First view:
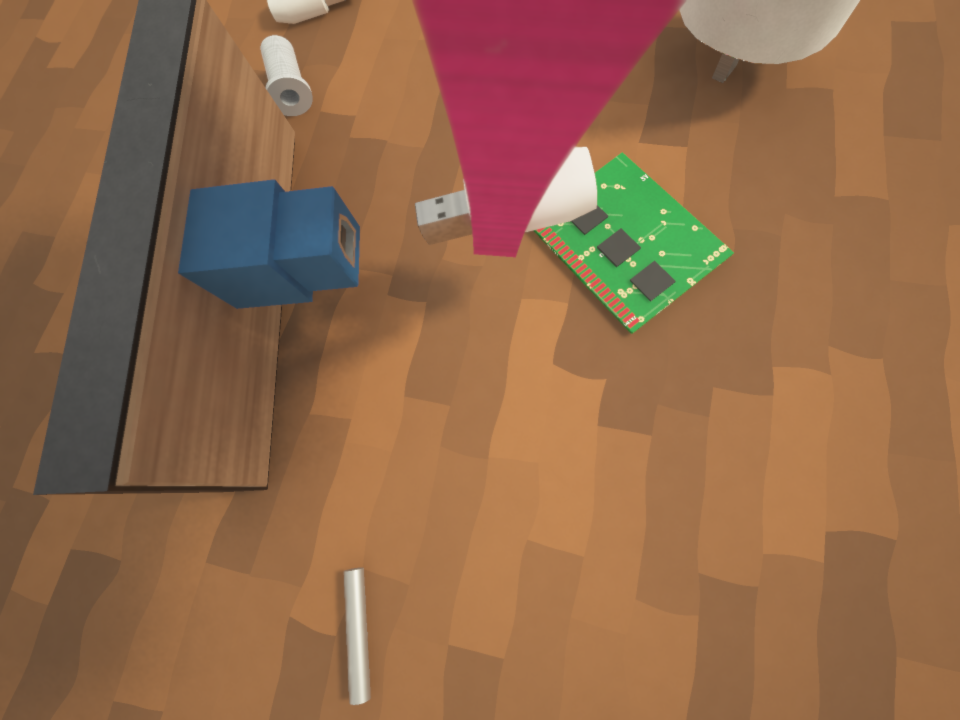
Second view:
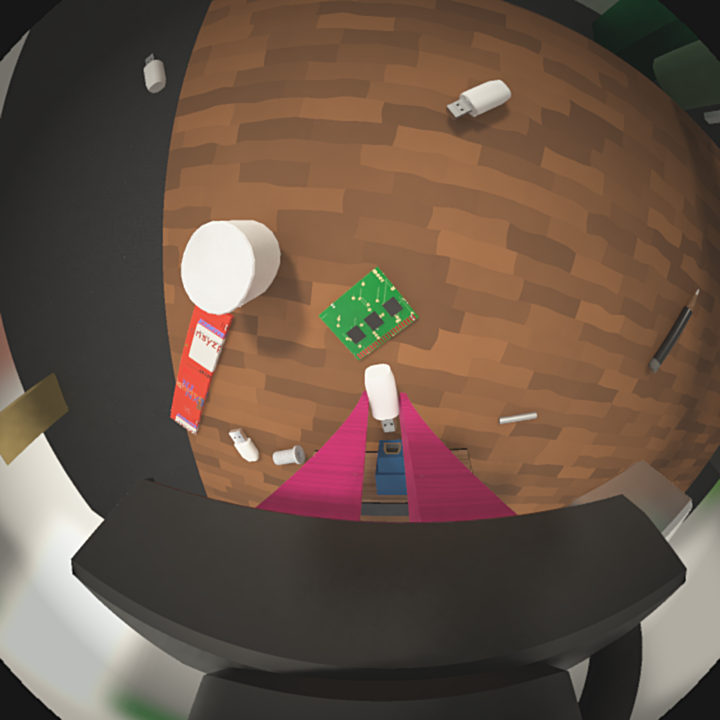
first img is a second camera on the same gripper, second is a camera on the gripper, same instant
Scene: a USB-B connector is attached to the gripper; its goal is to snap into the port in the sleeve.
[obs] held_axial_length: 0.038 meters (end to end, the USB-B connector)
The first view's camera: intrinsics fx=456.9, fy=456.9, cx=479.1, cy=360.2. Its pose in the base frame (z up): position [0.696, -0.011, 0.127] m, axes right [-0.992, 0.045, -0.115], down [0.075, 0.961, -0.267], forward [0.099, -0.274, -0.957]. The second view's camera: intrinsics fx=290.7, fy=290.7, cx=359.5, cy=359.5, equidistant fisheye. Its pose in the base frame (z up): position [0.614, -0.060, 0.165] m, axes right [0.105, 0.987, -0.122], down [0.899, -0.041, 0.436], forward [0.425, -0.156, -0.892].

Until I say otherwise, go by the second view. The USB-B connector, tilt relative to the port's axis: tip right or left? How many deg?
right, 6°

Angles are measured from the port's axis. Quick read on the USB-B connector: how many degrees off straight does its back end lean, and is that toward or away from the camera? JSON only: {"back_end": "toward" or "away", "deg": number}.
{"back_end": "toward", "deg": 5}

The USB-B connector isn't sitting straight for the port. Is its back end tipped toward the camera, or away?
Toward

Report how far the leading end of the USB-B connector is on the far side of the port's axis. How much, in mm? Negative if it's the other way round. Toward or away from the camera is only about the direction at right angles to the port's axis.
-2.4

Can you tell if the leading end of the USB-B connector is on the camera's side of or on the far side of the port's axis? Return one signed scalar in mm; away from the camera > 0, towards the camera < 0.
-2.4

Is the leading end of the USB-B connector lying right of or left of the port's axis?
left

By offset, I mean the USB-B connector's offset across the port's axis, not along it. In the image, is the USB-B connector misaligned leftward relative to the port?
Yes
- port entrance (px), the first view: [347, 238]
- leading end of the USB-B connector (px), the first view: [421, 222]
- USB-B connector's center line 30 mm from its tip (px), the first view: [551, 188]
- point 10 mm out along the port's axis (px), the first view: [388, 234]
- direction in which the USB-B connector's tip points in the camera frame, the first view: [-0.97, 0.19, 0.16]
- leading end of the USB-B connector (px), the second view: [389, 427]
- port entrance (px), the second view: [392, 448]
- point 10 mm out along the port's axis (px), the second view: [391, 435]
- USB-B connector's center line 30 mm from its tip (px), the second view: [380, 384]
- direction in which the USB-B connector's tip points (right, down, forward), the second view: [0.21, 0.84, 0.49]
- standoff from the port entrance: 18.5 mm
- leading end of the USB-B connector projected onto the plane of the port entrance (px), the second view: [391, 451]
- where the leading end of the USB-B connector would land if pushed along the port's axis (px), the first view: [343, 230]
